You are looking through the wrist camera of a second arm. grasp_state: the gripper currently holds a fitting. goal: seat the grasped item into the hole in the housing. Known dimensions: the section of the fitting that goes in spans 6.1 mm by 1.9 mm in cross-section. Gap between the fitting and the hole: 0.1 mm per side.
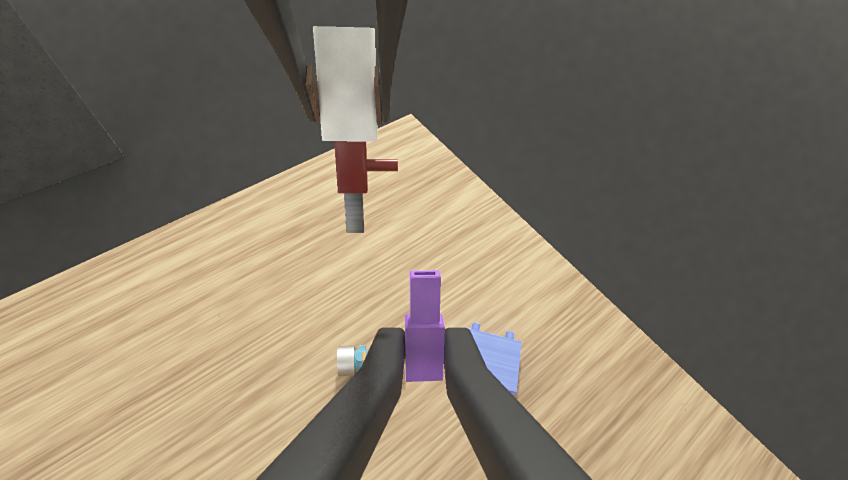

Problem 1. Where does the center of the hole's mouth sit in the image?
[425, 273]

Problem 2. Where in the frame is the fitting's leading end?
[355, 232]

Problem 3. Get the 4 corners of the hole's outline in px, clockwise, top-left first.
[414, 271], [435, 271], [435, 274], [414, 274]

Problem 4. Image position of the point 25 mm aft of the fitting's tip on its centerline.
[351, 160]

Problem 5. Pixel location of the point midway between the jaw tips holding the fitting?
[349, 115]

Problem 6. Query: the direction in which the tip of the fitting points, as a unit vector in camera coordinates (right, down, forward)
[-0.02, 0.91, 0.41]

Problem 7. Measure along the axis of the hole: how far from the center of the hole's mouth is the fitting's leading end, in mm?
6.3 mm

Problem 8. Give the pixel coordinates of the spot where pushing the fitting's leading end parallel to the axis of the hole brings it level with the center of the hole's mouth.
[356, 249]

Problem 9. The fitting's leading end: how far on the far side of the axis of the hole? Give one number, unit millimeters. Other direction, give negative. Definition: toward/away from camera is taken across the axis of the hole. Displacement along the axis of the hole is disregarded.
21.5

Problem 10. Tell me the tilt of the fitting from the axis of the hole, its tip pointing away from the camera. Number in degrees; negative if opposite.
4
